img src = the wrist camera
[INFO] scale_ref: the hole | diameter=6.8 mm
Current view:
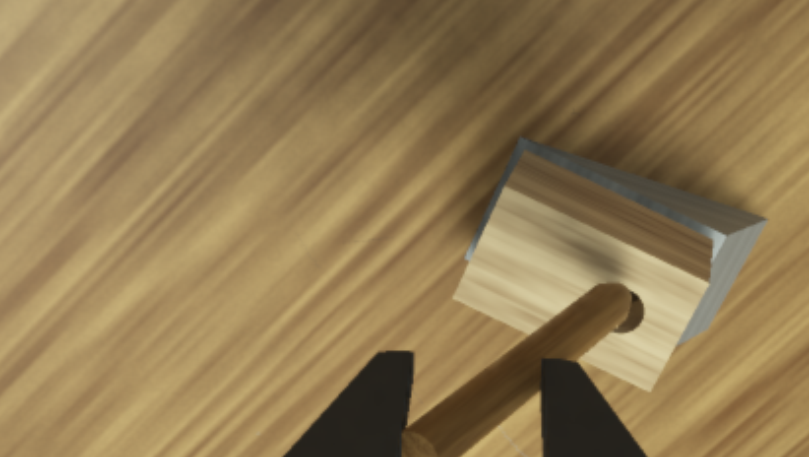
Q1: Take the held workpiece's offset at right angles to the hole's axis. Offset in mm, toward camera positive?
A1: 3.9 mm
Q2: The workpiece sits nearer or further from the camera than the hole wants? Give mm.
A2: Nearer, 3.9 mm.
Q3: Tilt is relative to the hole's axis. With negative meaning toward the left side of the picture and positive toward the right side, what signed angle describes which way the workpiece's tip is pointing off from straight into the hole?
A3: +17°
